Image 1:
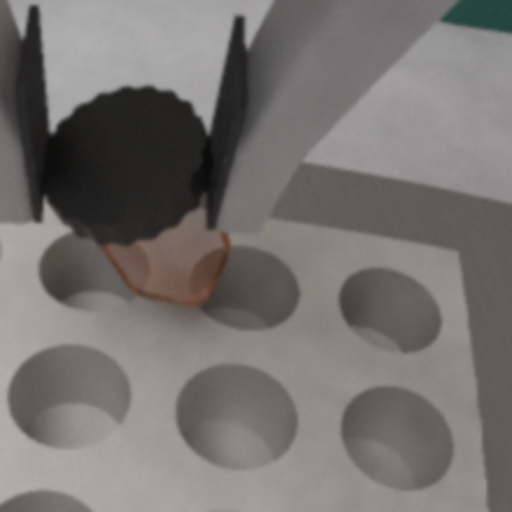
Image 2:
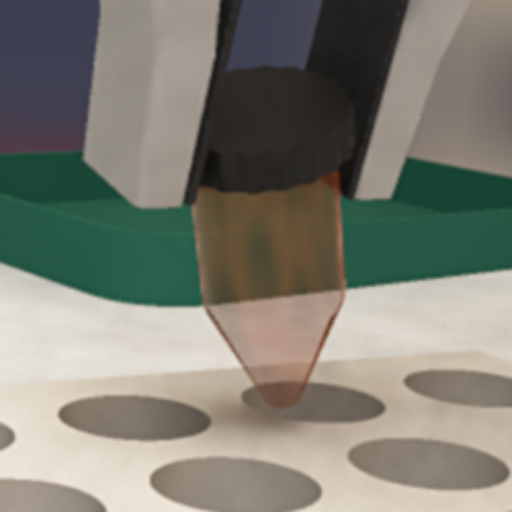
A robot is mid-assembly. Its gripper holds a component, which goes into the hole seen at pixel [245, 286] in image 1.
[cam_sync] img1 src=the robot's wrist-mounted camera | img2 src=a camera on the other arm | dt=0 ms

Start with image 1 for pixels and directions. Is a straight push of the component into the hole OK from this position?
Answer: No. Tilt the component's rear end 16° right and 16° to the far side, pivoting on its tip. Shift the component 9.8 mm right and 8.1 mm to the far side. Then guide it straight in.

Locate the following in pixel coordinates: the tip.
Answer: (196, 294)

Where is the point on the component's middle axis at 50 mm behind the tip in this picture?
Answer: (124, 160)

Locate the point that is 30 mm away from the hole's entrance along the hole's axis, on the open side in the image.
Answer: (268, 188)

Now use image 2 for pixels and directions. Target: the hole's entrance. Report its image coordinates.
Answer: (313, 401)

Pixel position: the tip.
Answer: (282, 397)

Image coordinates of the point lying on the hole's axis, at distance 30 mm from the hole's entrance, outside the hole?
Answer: (327, 227)

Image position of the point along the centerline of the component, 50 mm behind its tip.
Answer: (258, 123)

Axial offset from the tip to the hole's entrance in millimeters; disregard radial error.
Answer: 3.5 mm

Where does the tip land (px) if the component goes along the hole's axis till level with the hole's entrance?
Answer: (281, 418)

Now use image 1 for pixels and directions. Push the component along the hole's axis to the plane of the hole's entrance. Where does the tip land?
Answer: (194, 305)

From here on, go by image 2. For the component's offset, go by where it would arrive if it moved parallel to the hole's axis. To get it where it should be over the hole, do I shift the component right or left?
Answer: right

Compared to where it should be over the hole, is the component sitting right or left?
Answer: left
